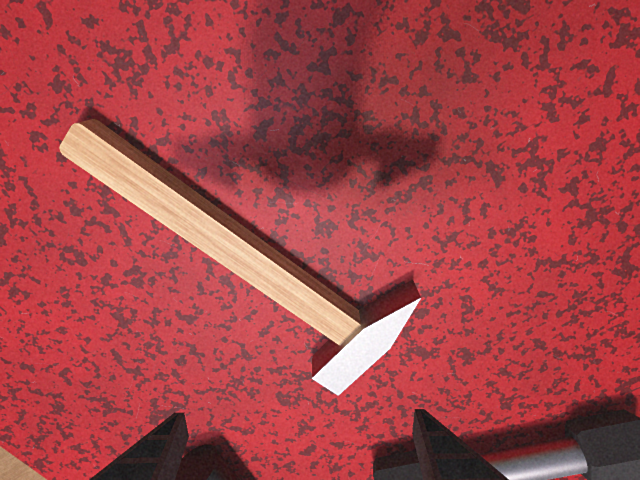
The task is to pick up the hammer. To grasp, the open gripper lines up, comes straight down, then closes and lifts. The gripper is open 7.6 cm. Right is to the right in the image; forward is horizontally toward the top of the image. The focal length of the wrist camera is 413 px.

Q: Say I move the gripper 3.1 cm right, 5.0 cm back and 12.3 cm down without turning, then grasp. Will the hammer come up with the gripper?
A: Yes

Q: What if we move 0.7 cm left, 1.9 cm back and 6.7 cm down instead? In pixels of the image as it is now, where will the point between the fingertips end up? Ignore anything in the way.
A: (292, 343)

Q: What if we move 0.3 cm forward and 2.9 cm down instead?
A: (302, 359)

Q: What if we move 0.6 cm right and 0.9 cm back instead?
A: (317, 441)

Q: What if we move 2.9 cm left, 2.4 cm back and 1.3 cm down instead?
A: (227, 442)
